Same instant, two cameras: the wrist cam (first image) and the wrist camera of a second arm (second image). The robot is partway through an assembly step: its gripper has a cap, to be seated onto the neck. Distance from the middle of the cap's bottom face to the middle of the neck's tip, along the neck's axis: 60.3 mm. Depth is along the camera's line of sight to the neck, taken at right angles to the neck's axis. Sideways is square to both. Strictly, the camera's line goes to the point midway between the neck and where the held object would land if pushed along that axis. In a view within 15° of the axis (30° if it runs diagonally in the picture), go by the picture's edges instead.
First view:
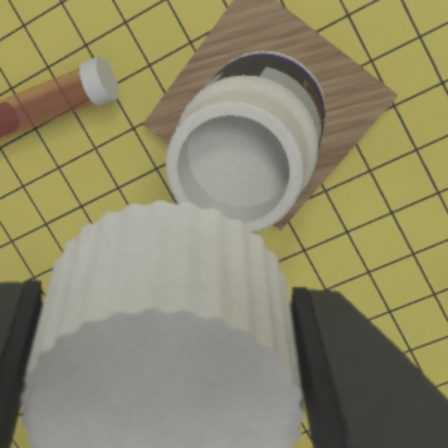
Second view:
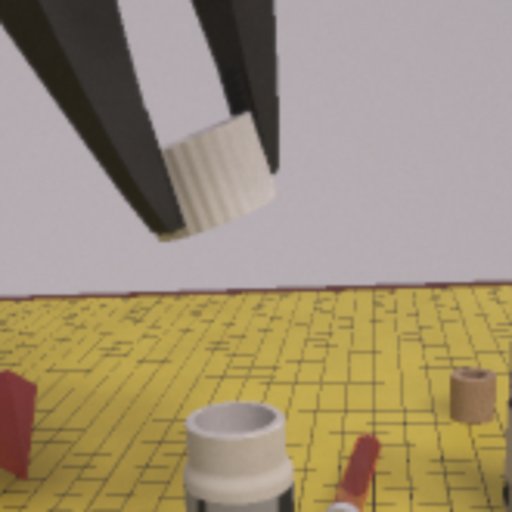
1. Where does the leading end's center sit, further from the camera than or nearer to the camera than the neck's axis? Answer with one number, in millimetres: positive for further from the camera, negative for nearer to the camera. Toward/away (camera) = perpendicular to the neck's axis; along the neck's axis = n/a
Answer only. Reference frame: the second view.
1
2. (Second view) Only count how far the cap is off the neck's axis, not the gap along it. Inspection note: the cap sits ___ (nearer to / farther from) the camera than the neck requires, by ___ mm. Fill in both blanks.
Farther from, 1 mm
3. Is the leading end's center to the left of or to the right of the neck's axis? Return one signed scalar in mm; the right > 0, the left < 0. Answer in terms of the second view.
-2
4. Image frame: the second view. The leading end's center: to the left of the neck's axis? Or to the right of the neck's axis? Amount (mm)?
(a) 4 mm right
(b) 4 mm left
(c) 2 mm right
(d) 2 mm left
d
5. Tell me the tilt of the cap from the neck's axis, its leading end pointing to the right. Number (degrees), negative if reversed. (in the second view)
17
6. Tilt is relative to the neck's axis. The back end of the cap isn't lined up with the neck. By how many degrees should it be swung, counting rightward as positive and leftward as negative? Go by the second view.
+17°
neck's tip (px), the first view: [232, 170]
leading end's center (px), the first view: [168, 301]
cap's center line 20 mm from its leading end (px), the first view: [162, 400]
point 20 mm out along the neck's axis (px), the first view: [216, 200]
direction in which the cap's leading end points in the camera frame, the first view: [0.02, -0.51, 0.86]
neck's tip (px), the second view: [234, 417]
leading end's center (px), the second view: [217, 217]
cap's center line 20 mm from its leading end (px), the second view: [191, 148]
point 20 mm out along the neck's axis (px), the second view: [230, 354]
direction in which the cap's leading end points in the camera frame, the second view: [0.37, 0.88, 0.29]
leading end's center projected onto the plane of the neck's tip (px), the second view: [229, 416]
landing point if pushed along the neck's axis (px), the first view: [231, 179]
